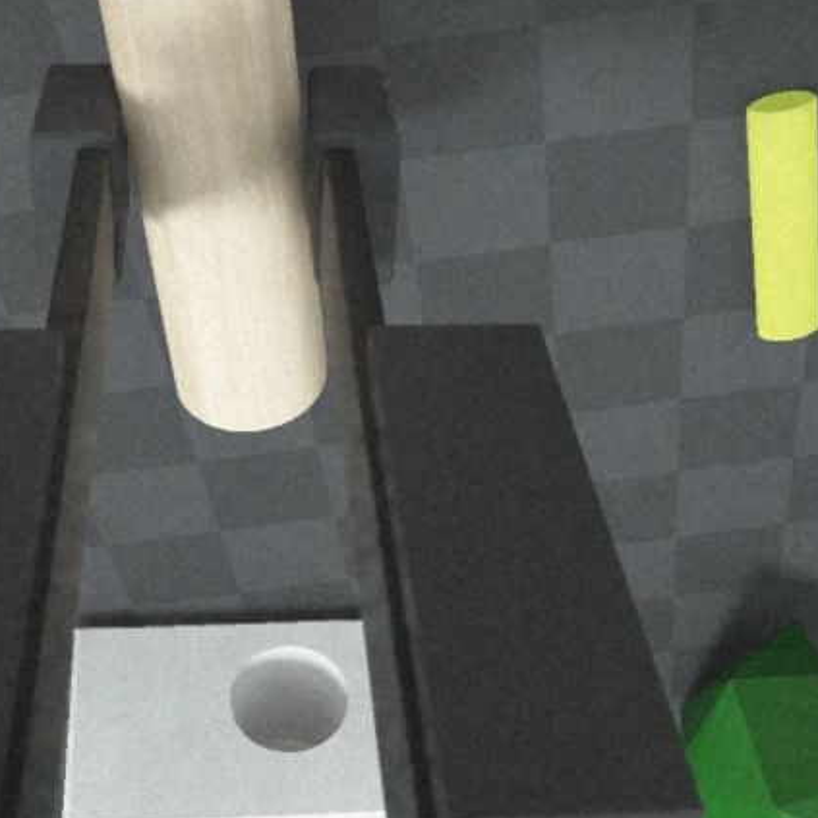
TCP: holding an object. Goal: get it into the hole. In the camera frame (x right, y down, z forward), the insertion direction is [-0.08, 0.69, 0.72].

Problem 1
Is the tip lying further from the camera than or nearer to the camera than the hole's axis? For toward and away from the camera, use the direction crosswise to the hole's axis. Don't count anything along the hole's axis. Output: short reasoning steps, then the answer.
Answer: Tip at [253, 384], hole at [289, 698]
Gap along the axis ≈ 82.4 mm
Pushed straight in, it lands at [249, 713]
Its miss has a component of 15.2 px nearer to the camera
Scale that way ≈ 5.51 px/mm
Offset = 15.2 / 5.51 = 2.8 mm
So: nearer
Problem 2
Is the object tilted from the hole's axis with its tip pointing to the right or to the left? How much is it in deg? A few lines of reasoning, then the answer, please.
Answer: Tip at [253, 384]
50 mm back along its center line: [205, 63]
If it were straight, that would be at [256, 70]
The difference has a component of 51.7 px to the left
At about 9.72 px/mm, that's 51.7 / 9.72 = 5.3 mm
Its tail end leans asin(5.3 / 50) = 6° that way, so its tip points to the right
So: right, 6°
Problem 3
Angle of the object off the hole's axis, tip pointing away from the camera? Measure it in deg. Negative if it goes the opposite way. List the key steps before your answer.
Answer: If it were straight, the object would be seen about 40° from end-on
It's seen about 42° from end-on
Its tail end leans 42 - 40 = 2° further from the camera, so its tip points nearer to the camera
So: -2
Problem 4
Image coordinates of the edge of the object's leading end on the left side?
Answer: [194, 386]
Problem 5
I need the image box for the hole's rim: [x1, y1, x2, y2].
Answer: [230, 646, 348, 752]
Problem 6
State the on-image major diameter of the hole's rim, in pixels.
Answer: 118 px
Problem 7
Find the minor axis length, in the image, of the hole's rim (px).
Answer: 105 px
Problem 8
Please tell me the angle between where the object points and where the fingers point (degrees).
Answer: 75°
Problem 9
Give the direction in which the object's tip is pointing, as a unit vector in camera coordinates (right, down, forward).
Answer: [0.03, 0.70, 0.71]
